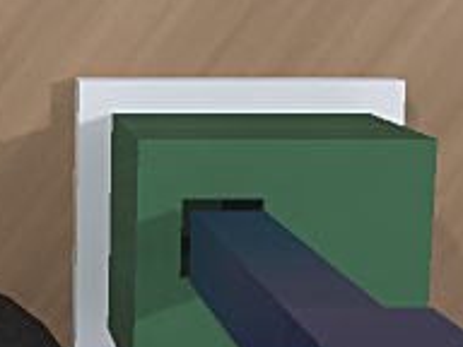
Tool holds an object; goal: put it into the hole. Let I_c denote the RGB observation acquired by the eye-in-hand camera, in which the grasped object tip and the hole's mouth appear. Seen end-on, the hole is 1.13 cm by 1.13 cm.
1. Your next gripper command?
It's lined up and straight, so push it straight in.

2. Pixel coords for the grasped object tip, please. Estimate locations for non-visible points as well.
[226, 245]

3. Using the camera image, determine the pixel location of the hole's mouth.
[222, 238]

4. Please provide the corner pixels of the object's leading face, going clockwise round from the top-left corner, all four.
[190, 209], [263, 209], [261, 281], [188, 281]

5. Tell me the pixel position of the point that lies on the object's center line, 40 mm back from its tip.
[295, 318]

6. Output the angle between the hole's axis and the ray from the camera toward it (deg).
15.4°

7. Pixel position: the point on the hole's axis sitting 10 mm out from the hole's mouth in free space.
[236, 253]

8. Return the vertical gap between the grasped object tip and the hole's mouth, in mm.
3.0 mm

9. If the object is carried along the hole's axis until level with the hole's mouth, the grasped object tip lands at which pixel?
[221, 241]
